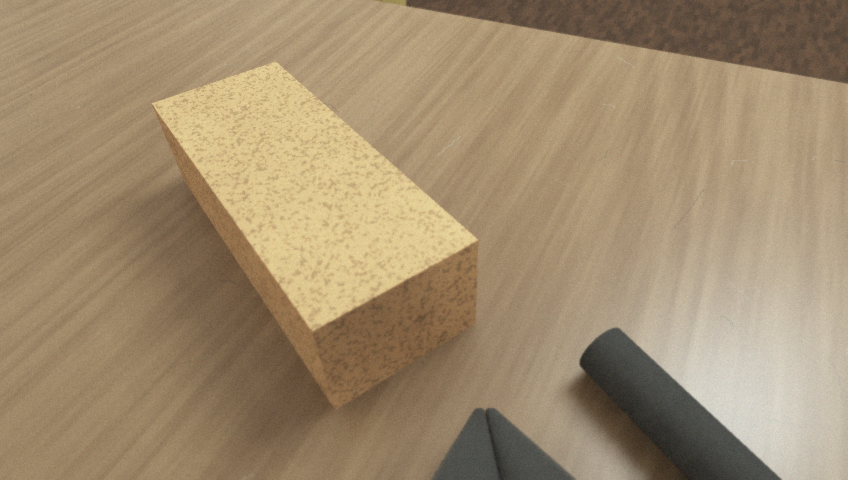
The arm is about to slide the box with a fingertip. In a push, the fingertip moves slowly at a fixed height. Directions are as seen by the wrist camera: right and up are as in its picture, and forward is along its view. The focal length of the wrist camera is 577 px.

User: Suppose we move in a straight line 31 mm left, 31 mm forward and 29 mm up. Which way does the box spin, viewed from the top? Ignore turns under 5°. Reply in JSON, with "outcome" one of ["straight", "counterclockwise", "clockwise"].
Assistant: {"outcome": "straight"}
